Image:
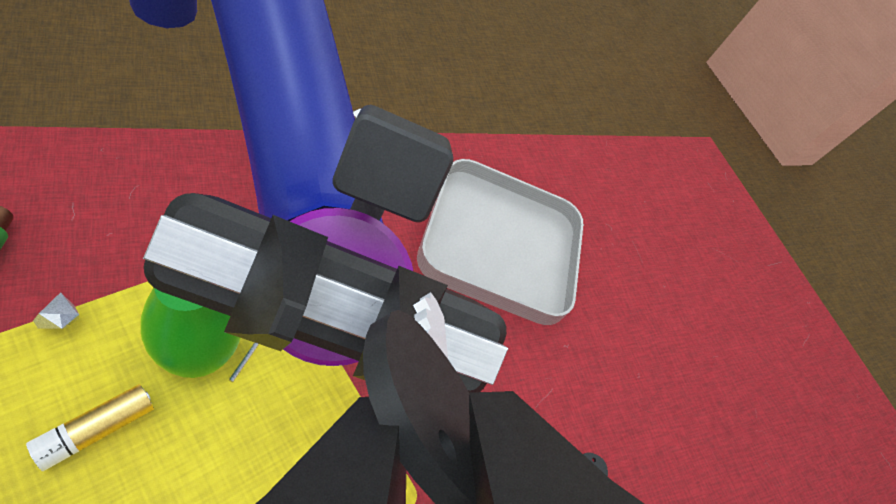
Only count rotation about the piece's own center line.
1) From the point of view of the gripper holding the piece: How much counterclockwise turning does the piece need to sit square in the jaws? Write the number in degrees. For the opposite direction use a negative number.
-31
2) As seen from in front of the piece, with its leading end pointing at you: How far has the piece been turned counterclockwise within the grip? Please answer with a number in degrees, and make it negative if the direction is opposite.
-31
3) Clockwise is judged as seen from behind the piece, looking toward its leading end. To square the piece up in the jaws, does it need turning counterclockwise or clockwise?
Clockwise
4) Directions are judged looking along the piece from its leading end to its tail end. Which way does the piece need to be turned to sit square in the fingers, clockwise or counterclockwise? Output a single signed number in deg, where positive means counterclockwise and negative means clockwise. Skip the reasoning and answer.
+31
